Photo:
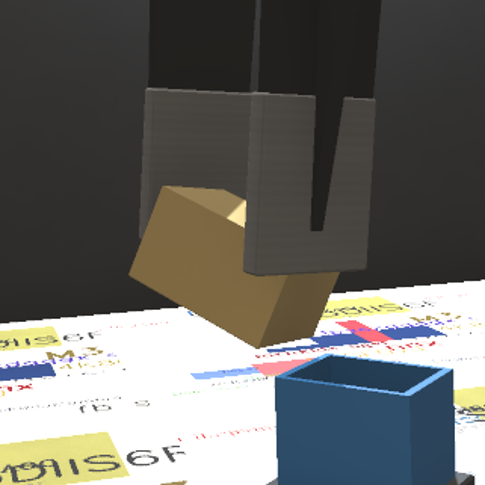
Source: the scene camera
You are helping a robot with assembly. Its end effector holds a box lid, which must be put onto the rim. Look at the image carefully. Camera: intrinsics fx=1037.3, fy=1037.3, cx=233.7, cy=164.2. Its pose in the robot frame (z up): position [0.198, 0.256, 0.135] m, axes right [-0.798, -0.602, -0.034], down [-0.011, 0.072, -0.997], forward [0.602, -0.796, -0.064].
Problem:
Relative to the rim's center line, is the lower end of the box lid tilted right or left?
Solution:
left
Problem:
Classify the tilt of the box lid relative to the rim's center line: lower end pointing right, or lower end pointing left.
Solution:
left
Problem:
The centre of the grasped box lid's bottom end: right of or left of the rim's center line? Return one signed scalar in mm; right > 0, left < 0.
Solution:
-29
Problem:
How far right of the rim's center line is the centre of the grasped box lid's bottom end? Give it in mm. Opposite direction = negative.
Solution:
-29
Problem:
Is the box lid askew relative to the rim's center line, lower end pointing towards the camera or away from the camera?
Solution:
away
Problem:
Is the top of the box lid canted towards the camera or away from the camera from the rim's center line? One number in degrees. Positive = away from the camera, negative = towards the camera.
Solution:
-4.0
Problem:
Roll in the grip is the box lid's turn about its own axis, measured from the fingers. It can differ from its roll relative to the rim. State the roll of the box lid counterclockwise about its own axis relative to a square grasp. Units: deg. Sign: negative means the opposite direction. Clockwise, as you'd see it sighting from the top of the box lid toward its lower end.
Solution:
+29.9
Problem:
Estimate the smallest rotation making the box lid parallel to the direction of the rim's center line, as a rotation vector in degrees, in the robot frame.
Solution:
[-10, 21, 0]
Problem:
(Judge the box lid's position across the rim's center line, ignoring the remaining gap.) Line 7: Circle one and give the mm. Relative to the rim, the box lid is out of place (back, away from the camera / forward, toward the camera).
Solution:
Back, away from the camera, 18 mm
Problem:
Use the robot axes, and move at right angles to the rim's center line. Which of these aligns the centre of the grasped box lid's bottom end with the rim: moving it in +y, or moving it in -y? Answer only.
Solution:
-y
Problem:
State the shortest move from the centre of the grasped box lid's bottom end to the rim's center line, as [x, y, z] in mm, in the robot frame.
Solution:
[-33.7, -1.8, 0.0]
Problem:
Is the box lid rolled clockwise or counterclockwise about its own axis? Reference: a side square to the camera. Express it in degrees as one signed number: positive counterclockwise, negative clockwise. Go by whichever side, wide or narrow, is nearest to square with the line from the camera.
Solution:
-25.7
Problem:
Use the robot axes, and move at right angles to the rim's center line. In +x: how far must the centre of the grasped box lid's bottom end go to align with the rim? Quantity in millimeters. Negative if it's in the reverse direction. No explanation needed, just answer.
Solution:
-34
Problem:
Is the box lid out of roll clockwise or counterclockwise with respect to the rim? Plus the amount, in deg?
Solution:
counterclockwise, 3.3 degrees
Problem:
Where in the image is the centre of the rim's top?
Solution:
(364, 372)
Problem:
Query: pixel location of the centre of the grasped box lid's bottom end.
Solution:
(221, 307)
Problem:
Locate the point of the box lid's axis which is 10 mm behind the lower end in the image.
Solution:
(238, 265)
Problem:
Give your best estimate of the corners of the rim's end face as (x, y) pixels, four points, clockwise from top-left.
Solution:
(274, 377), (325, 353), (453, 368), (409, 396)
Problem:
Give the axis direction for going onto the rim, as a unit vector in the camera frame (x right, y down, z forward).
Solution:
[0.03, 1.00, 0.06]
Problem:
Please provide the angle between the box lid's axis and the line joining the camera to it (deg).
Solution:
74.4 degrees
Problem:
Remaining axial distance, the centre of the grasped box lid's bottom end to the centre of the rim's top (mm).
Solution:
10 mm
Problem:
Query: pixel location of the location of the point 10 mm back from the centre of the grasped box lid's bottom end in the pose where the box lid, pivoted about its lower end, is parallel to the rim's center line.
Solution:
(220, 261)
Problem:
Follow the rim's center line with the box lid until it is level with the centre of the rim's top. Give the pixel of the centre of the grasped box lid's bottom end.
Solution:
(223, 354)
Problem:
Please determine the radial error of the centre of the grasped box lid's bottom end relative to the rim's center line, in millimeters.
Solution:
34 mm
